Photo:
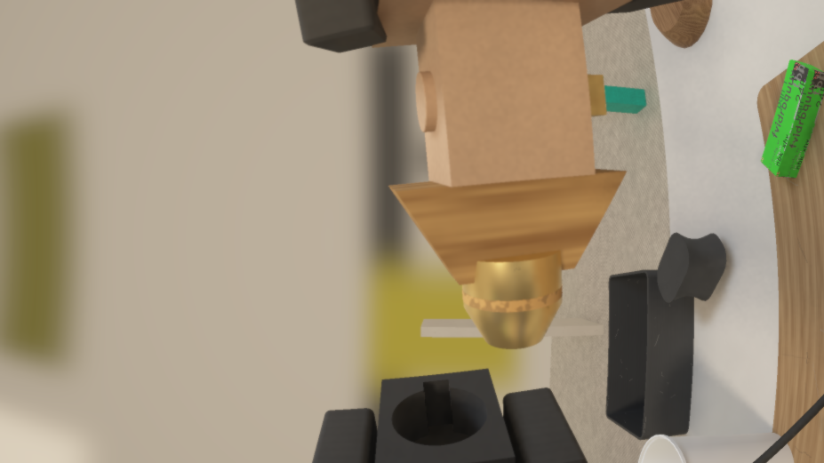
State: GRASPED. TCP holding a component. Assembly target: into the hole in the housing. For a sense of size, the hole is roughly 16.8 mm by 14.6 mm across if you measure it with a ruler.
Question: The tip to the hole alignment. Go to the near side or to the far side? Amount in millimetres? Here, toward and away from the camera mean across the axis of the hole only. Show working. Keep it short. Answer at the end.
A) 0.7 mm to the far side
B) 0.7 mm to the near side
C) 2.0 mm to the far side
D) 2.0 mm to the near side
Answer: Tip at x=514, y=336, hole at x=439, y=414
Gap along the axis ≈ 11.6 mm
Pushed straight in, it lands at x=515, y=401
Its miss has a component of 7.6 px to the far side
Scale that way ≈ 3.89 px/mm
Offset = 7.6 / 3.89 = 2.0 mm
Answer: D
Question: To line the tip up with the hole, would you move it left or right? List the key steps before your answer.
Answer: Tip at x=514, y=336, hole at x=439, y=414
Gap along the axis ≈ 11.6 mm
Pushed straight in, it lands at x=515, y=401
Its miss has a component of 76.4 px right
Scale that way ≈ 6.56 px/mm
Offset = 76.4 / 6.56 = 11.6 mm
Answer: left
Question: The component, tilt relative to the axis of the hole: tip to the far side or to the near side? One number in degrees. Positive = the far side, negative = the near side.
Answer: -5
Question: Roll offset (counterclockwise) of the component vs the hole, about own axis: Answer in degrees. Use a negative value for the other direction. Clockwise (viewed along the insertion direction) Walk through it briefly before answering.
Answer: Across its tip, its midline runs from x=485, y=341 to x=541, y=331
Matched to the hole, that would run from x=485, y=340 to x=542, y=333
So it's rolled about 7° counterclockwise
Answer: 7
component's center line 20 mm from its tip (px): x=507, y=196
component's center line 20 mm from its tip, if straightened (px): x=508, y=198
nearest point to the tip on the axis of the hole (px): x=432, y=349
